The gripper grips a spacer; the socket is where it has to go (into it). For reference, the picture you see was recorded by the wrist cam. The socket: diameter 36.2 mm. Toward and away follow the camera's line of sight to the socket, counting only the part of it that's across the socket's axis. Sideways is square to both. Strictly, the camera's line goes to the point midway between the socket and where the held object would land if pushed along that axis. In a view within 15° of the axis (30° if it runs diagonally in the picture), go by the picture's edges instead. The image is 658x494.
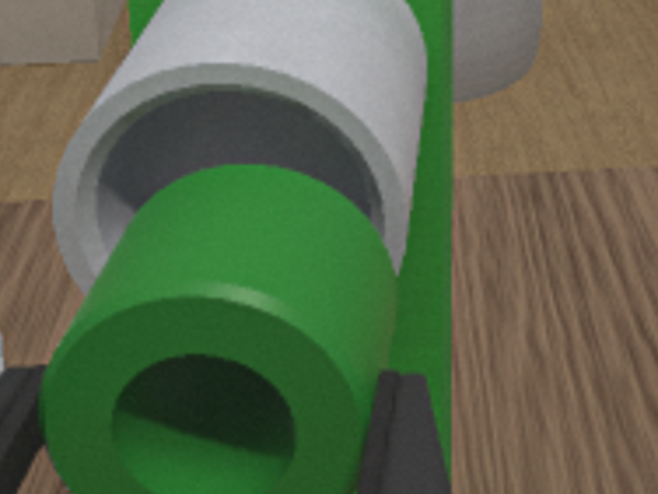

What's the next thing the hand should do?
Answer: Shift the spacer 5.8 mm left and 3.7 mm to the near side. Then push it straight in.
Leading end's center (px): [255, 291]
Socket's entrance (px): [231, 222]
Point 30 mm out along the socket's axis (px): [174, 374]
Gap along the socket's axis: 7.3 mm
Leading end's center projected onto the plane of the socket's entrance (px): [265, 258]
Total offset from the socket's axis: 6.9 mm
